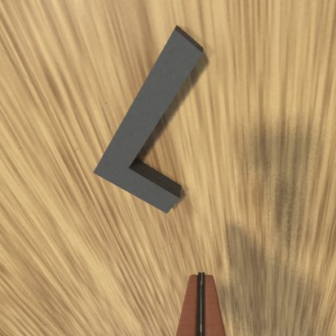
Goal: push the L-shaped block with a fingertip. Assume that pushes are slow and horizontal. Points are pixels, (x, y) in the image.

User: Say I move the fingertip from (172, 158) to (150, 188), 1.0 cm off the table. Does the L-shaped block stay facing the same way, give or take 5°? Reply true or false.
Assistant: false
